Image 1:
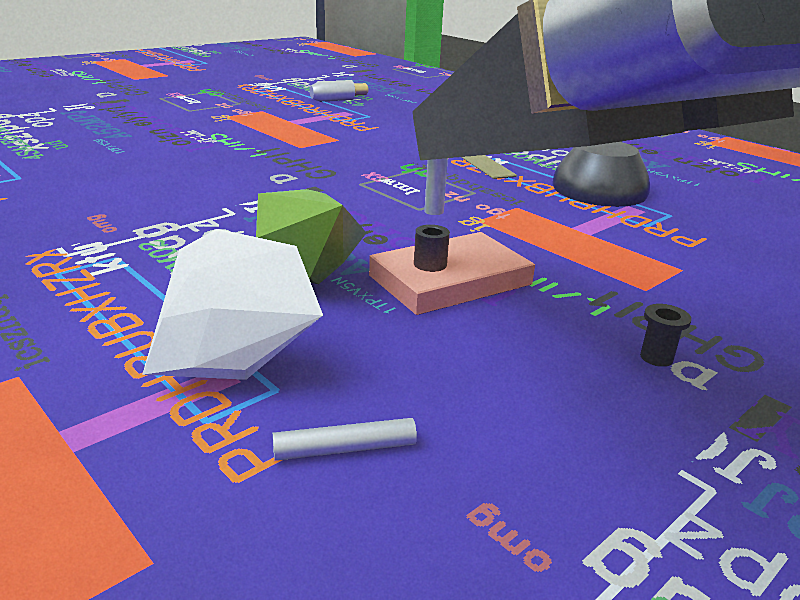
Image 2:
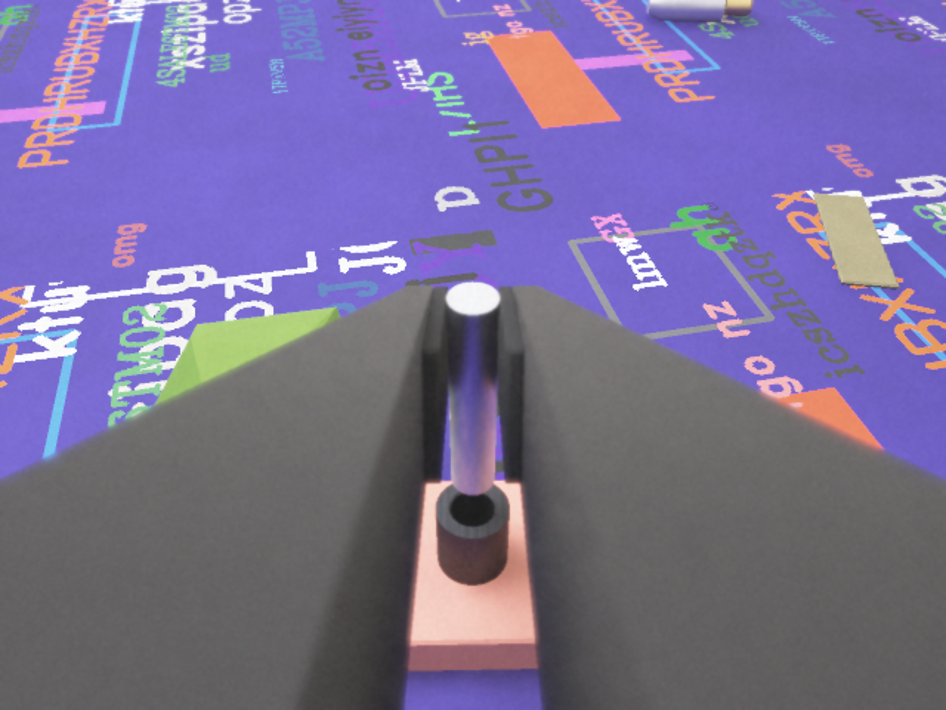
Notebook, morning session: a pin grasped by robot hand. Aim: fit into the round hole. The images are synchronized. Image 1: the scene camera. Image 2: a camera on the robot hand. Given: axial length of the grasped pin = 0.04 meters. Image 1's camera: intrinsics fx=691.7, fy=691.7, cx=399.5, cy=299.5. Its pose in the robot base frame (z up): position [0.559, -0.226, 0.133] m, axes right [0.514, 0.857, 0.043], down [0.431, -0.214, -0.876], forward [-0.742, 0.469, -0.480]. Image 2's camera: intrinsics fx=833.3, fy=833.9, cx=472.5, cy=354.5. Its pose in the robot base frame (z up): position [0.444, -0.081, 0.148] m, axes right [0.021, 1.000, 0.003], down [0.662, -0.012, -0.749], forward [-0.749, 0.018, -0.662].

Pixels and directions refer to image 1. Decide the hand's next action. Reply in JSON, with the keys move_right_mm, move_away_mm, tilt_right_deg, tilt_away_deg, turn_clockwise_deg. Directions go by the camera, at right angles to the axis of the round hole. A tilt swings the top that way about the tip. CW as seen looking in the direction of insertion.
{"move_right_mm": 0.0, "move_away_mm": 0.0, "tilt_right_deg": 0, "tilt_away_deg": 0, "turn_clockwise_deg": 0}
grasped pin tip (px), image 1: (434, 211)
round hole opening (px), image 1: (432, 231)
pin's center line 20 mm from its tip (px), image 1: (437, 162)
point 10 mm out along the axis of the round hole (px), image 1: (434, 207)
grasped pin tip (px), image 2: (472, 477)
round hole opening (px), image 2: (472, 507)
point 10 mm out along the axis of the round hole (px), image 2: (472, 471)
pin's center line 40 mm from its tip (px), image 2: (472, 298)
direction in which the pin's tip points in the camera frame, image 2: [0.00, 0.75, 0.66]
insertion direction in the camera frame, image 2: [0.00, 0.75, 0.66]
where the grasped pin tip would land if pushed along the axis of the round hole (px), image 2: (472, 507)
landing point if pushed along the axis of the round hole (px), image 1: (432, 231)
